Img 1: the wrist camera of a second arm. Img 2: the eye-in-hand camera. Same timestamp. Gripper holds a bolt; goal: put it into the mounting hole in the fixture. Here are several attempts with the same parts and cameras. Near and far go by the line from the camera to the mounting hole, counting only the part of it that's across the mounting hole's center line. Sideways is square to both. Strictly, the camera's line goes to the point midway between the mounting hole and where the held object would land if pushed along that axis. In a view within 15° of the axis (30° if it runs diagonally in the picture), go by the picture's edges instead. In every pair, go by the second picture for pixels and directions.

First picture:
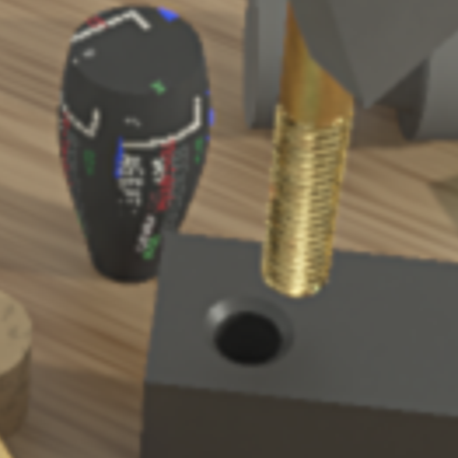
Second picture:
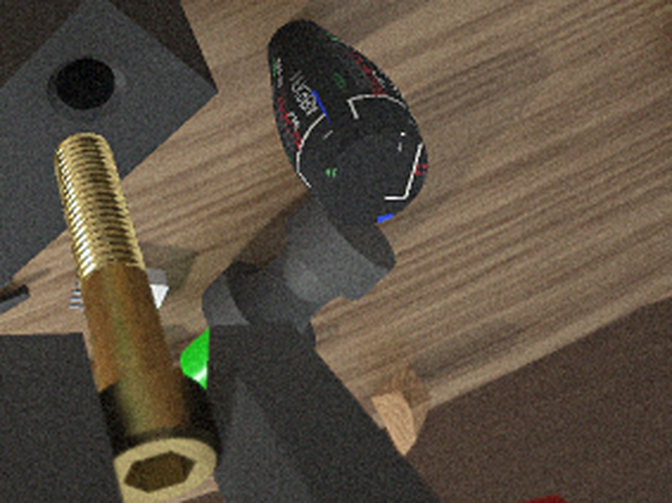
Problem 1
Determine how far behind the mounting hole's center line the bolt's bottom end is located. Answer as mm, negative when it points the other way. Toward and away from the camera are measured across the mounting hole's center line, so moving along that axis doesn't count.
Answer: +7
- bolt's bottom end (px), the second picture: [82, 154]
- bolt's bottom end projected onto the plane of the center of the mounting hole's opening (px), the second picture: [76, 118]

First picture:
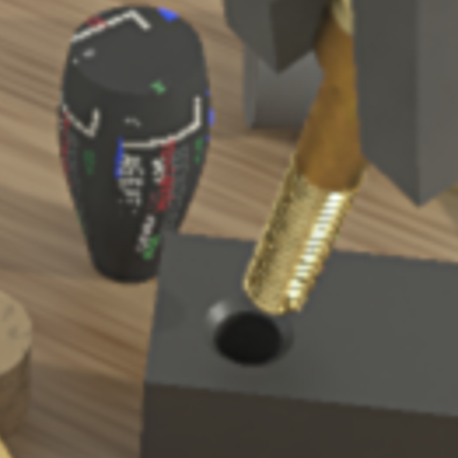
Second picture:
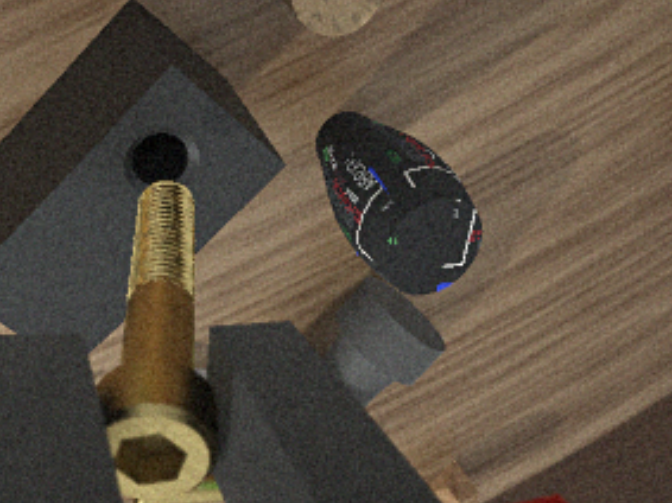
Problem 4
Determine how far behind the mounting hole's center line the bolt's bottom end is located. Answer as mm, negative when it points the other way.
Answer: +4
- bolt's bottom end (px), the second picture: [166, 204]
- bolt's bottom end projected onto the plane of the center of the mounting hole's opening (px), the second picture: [158, 182]
